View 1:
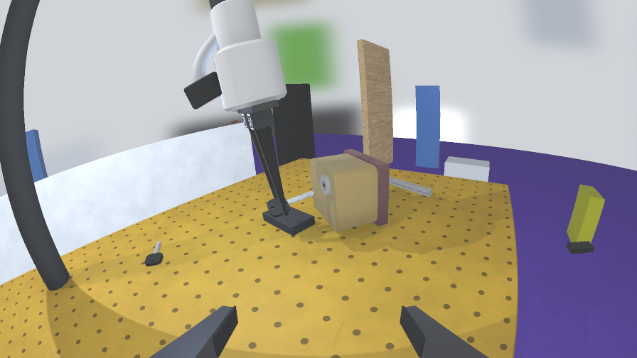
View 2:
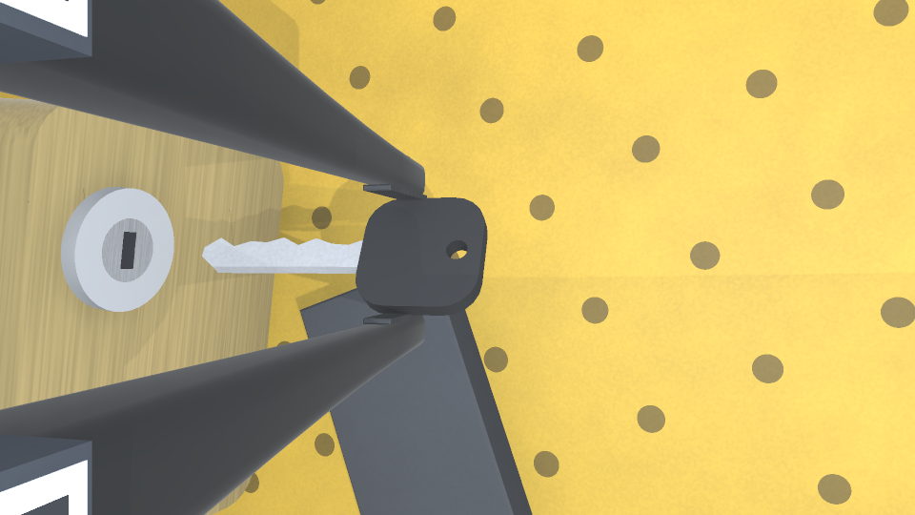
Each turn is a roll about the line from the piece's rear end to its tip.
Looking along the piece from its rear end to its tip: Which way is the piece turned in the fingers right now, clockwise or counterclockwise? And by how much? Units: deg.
clockwise, 30°
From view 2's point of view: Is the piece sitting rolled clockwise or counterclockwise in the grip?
clockwise
